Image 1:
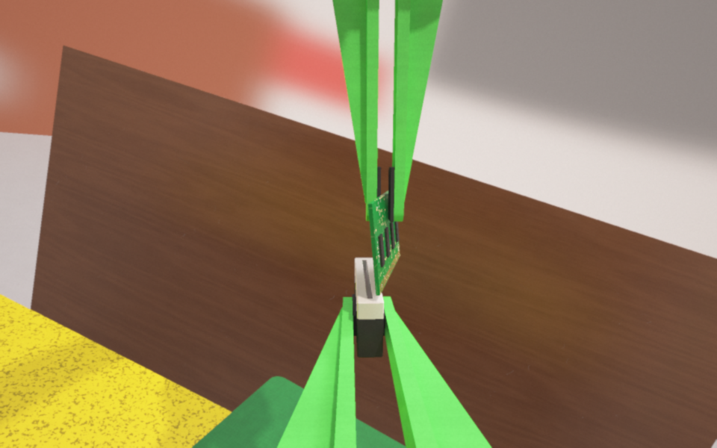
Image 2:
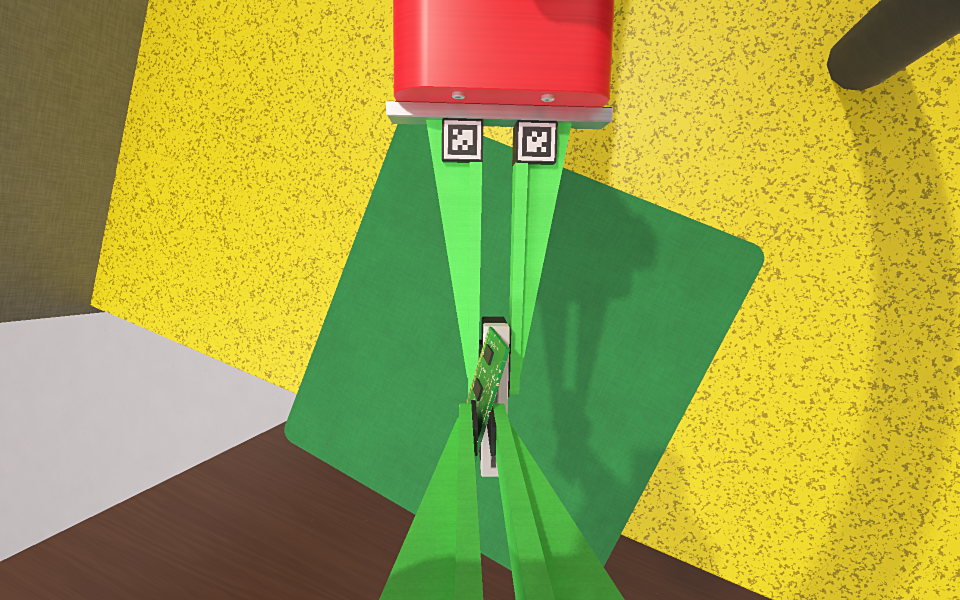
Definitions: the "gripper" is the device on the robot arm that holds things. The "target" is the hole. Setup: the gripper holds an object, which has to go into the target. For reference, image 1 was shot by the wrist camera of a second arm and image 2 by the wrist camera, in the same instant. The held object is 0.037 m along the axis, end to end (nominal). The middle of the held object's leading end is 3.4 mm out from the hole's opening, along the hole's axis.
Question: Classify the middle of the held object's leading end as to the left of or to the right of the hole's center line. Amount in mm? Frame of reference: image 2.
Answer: 9.4 mm left
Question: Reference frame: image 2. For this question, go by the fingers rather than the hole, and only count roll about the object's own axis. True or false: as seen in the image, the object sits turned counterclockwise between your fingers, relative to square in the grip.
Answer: False
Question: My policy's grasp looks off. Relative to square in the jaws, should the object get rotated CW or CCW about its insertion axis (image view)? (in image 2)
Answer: CCW
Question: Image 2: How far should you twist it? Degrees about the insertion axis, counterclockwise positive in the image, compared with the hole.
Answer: +15
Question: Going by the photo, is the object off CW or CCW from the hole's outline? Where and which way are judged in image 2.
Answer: It's off 15° CW.
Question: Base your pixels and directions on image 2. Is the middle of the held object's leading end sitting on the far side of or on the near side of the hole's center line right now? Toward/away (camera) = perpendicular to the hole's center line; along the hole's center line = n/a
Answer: near side
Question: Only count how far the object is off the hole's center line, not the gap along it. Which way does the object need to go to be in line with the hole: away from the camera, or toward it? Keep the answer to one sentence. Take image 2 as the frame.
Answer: It needs to go away from the camera.
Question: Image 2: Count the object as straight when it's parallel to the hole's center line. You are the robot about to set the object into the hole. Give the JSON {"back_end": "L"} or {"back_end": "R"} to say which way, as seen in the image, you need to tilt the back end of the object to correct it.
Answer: {"back_end": "L"}
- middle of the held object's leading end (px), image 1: (389, 273)
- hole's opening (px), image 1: (366, 276)
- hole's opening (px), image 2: (495, 403)
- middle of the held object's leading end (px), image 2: (471, 392)
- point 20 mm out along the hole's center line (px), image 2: (498, 421)
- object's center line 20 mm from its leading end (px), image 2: (477, 409)
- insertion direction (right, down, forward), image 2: [-0.04, -0.14, 0.99]
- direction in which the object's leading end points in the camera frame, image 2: [-0.14, -0.15, 0.98]
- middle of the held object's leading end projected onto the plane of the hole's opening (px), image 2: (470, 389)
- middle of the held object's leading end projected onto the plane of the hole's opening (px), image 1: (389, 280)
